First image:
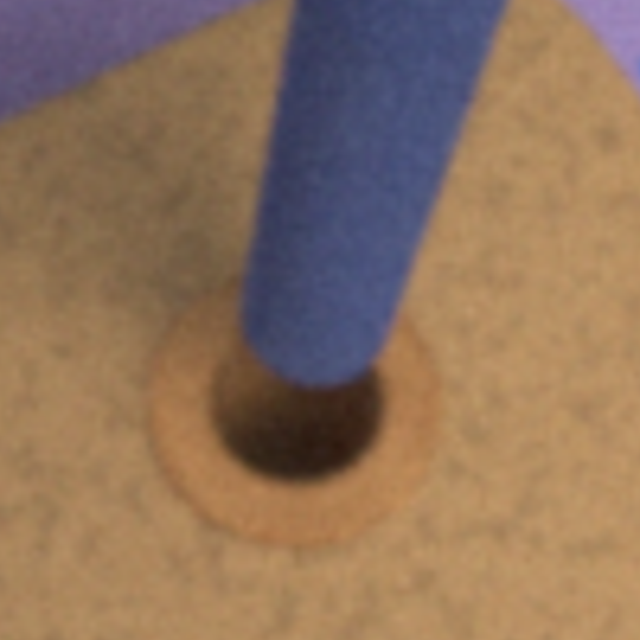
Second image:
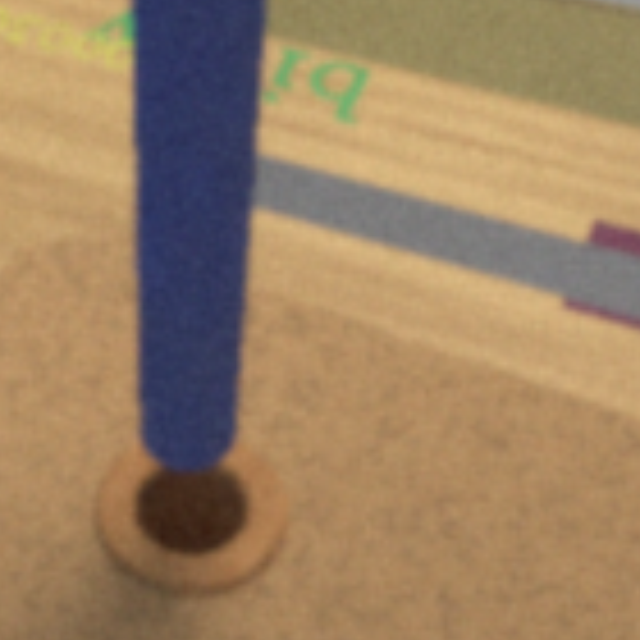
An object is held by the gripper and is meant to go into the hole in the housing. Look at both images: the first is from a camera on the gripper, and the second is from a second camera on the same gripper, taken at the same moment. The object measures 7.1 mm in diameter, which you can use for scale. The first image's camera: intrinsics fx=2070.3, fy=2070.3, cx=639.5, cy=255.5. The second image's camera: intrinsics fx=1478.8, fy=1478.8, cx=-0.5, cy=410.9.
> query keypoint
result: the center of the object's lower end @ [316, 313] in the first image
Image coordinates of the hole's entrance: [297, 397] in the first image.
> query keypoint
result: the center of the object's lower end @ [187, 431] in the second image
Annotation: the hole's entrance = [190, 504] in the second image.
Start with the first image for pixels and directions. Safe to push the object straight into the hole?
Yes. It's lined up and straight, so slide it straight in.
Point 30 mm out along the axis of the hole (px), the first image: [370, 131]
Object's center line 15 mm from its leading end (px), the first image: [353, 173]
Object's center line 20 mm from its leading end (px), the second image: [192, 242]
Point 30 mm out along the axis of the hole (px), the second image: [198, 240]
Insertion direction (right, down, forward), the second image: [0.09, 0.60, 0.80]
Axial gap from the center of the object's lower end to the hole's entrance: 10.2 mm
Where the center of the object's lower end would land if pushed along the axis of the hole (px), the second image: [185, 508]
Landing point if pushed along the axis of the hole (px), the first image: [296, 387]

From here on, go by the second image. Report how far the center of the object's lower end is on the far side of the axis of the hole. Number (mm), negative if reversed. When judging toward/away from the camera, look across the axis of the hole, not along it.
-0.3
